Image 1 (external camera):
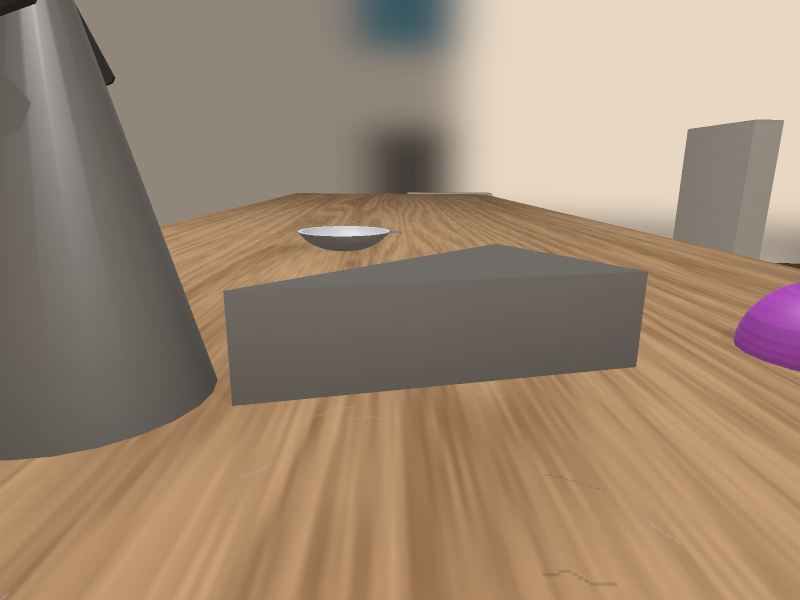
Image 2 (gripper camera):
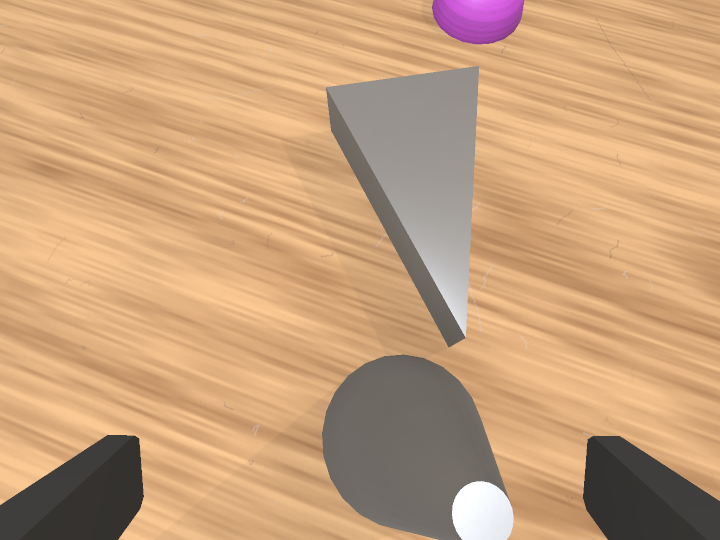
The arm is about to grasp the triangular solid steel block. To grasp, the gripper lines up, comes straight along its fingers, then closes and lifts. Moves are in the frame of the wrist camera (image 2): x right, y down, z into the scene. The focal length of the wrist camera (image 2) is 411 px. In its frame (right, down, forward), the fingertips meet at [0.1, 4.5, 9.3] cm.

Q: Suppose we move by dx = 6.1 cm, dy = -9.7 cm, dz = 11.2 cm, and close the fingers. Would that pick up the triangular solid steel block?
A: No.
